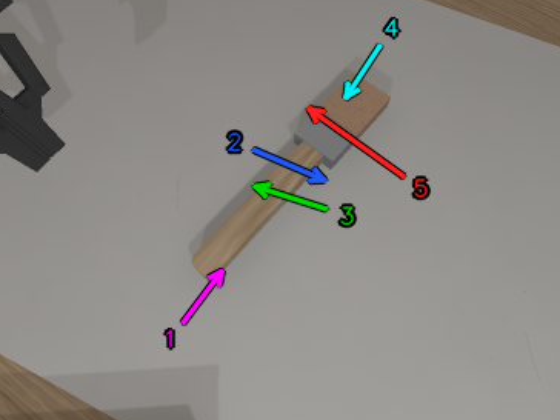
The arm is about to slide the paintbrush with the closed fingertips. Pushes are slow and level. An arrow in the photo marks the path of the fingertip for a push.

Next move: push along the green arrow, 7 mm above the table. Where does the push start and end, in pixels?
From (325, 208) to (255, 186)

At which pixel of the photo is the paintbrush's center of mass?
(305, 159)

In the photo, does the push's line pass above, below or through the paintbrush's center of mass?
Below it

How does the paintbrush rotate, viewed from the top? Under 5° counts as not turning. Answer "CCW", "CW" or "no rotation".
CW
